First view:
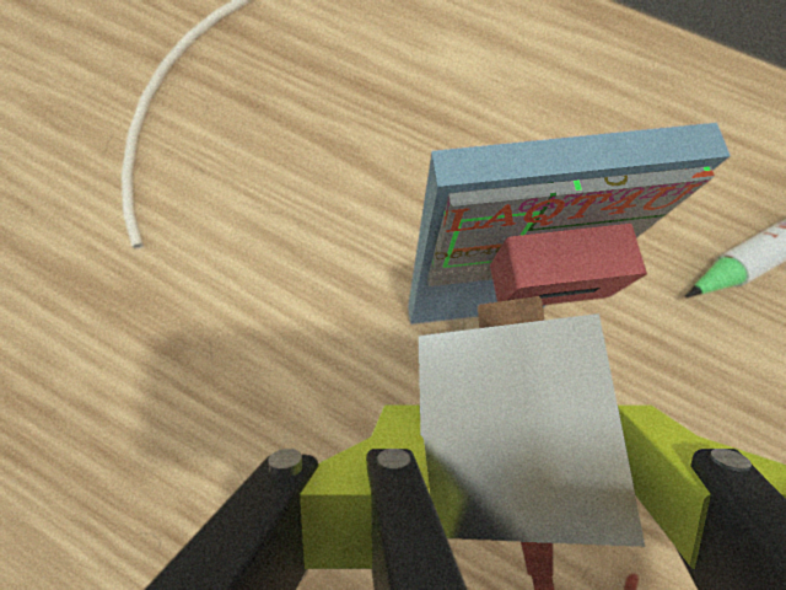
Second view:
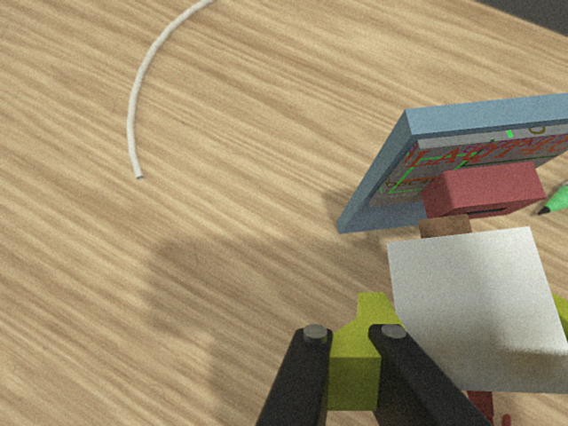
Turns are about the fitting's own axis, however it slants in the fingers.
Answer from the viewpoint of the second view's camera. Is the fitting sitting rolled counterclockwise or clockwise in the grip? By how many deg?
22° counterclockwise
